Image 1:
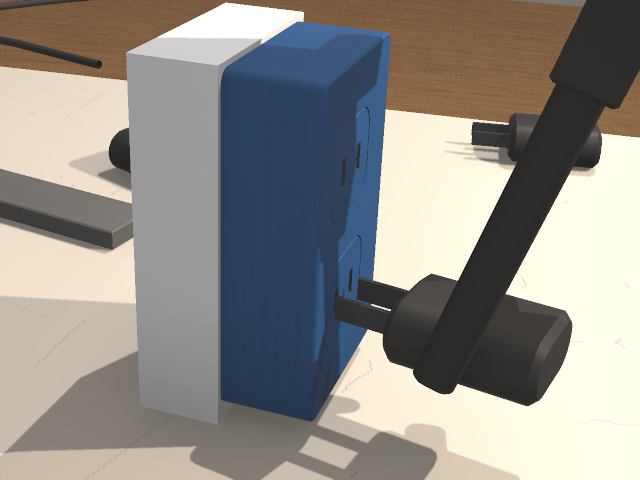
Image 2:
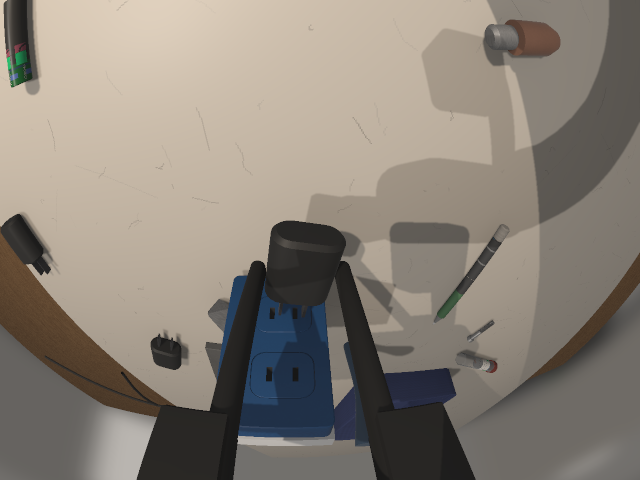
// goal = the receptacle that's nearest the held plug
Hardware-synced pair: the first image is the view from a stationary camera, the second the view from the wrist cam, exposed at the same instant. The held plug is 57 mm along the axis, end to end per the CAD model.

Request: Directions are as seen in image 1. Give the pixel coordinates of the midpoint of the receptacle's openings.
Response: x=343, y=291
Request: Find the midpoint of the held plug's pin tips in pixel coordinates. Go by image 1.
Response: x=347, y=297
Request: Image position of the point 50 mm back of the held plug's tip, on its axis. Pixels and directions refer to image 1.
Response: x=528, y=351
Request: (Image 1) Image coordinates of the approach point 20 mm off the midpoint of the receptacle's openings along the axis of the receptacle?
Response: x=415, y=305
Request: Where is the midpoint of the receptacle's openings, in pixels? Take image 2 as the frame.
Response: x=283, y=313
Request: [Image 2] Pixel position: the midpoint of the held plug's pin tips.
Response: x=291, y=312
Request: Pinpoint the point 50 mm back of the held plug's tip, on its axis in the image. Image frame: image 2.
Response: x=307, y=244
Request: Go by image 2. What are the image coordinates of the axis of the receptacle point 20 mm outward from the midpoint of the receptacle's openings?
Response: x=281, y=290
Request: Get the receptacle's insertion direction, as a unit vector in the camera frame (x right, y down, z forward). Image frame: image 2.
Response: [-0.04, 0.77, 0.64]
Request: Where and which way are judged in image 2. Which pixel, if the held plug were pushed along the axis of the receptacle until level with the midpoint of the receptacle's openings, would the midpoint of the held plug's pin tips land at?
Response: x=291, y=314
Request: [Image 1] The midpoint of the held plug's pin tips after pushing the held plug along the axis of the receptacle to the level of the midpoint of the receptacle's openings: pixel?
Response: x=338, y=295
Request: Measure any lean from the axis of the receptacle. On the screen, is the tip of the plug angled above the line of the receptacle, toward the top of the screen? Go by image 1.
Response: Yes
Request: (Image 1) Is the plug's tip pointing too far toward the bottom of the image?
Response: No
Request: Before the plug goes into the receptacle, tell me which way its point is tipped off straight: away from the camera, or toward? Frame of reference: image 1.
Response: Away
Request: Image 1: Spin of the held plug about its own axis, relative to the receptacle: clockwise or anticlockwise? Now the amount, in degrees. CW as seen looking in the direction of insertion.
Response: clockwise, 0.3°
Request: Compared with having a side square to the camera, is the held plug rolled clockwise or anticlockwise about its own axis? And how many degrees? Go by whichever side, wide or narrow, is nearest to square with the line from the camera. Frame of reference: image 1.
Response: anticlockwise, 31.1°
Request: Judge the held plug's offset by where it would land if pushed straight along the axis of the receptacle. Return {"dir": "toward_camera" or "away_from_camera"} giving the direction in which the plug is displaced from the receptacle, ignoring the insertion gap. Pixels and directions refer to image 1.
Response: {"dir": "toward_camera"}
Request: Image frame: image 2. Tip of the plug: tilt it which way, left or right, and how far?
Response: 9.9° to the right
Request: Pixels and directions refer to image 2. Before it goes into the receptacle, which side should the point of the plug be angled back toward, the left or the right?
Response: It should be angled back toward the right.
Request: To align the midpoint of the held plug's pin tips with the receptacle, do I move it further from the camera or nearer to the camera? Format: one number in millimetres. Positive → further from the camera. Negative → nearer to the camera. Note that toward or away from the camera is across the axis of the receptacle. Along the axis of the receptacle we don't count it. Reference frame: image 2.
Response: 1
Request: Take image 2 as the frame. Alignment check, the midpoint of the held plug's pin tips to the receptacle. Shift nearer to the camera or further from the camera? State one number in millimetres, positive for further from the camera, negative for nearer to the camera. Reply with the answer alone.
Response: 1
